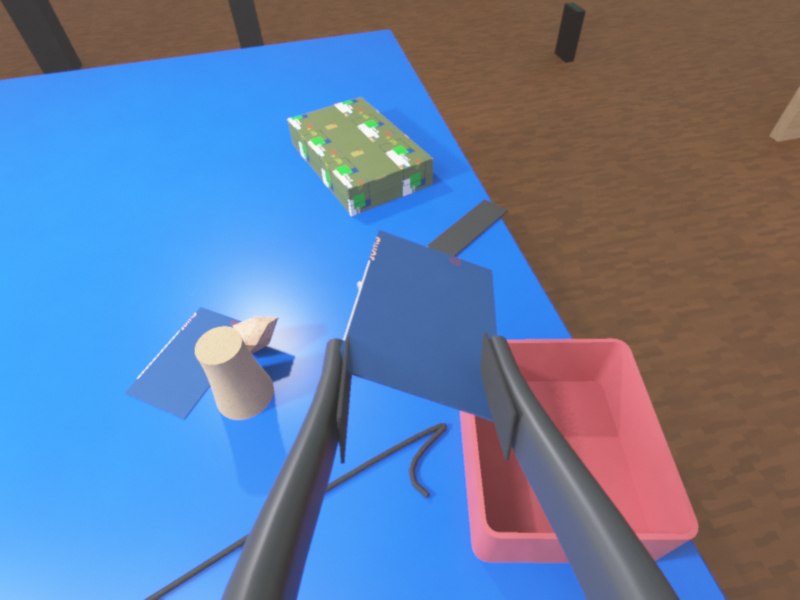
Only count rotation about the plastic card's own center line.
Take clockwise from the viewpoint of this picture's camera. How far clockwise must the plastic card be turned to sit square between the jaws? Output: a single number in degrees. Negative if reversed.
-18
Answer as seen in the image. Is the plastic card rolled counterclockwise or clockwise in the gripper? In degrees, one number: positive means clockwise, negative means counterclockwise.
+18
